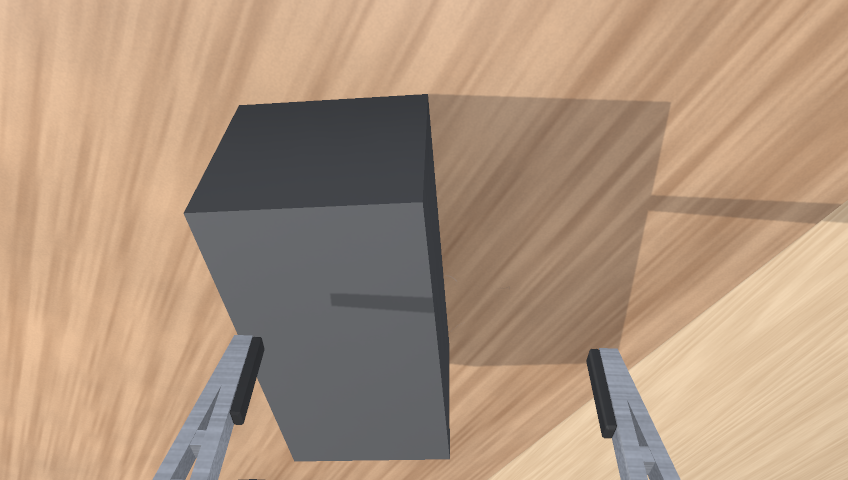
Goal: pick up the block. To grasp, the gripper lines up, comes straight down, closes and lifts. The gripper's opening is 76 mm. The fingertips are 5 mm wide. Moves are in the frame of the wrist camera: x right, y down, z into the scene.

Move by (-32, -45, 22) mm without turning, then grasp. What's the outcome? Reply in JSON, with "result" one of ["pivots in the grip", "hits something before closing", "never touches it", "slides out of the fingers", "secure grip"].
{"result": "secure grip"}

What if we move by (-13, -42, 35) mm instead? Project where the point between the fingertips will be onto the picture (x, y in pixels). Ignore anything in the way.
(381, 183)

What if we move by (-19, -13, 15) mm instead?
(352, 286)
